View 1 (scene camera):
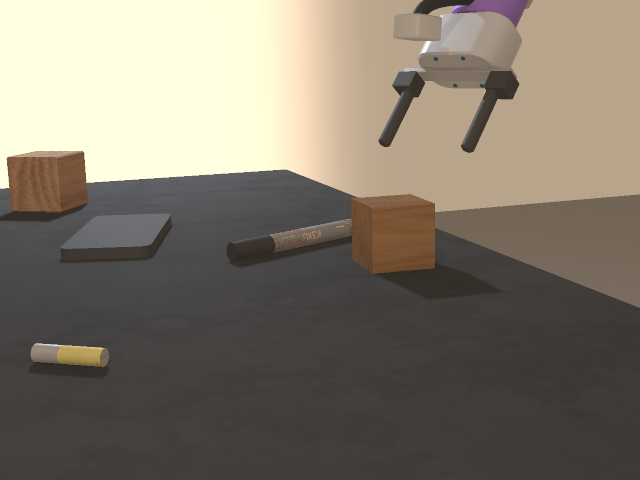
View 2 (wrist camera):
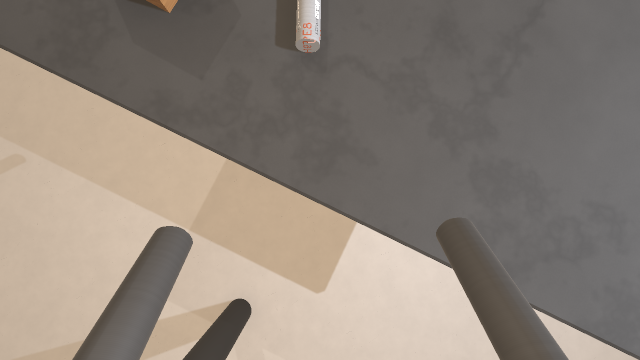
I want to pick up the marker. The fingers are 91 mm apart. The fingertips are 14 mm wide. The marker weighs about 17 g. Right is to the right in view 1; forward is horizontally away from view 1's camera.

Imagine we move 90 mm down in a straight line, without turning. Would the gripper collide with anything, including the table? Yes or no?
Yes
